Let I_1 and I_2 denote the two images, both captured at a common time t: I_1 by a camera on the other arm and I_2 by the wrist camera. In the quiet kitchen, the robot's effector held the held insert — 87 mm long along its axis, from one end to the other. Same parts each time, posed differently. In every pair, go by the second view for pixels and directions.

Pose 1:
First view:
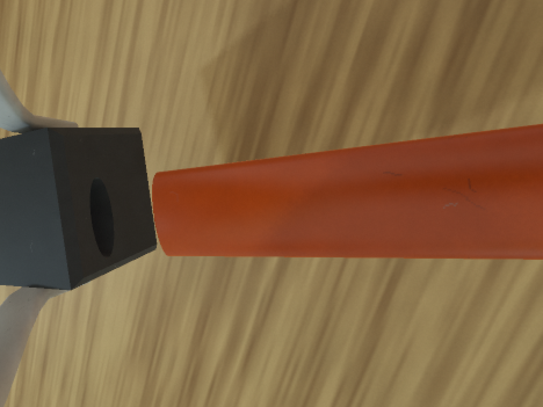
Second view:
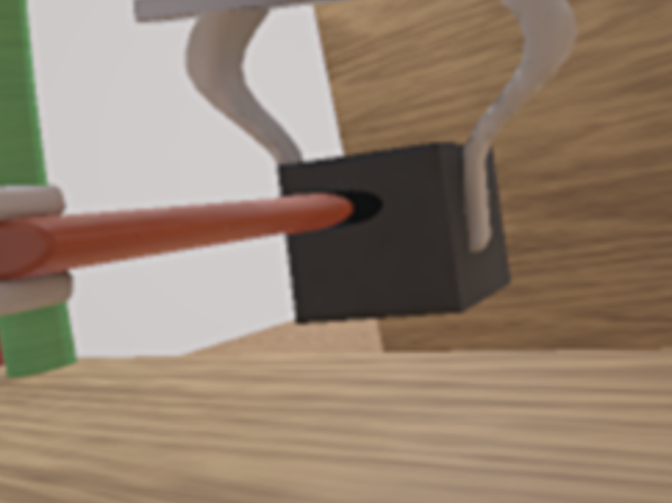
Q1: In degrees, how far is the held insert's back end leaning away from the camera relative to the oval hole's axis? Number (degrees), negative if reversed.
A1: 0
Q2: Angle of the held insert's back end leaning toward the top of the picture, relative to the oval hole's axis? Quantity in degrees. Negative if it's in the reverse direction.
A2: 0
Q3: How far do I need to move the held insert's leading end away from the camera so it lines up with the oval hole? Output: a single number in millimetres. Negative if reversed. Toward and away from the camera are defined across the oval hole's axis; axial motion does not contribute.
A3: 0.0
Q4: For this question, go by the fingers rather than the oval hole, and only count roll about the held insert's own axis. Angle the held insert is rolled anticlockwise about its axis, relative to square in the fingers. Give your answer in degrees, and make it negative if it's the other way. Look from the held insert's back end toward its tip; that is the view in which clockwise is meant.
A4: 0
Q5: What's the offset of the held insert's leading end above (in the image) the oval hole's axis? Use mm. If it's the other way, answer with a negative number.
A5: 0.0
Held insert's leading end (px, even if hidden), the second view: [308, 212]

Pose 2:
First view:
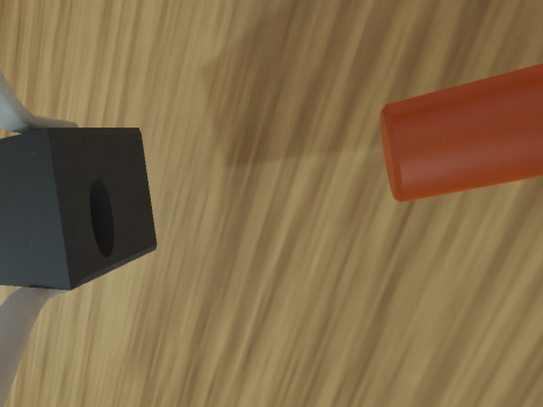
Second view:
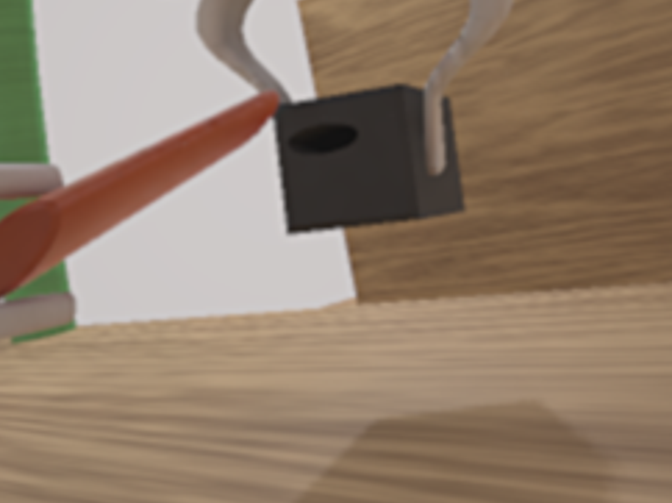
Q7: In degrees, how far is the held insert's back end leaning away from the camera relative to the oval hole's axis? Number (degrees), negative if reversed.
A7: -9
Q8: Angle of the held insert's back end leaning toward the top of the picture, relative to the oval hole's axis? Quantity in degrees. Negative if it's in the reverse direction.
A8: -11
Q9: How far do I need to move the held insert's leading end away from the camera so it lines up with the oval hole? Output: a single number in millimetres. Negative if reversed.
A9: +6.5
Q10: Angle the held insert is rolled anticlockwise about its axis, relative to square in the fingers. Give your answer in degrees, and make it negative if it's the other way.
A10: +32
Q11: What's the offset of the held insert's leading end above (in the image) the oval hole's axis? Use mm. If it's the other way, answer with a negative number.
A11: +1.8
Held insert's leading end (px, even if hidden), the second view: [244, 123]
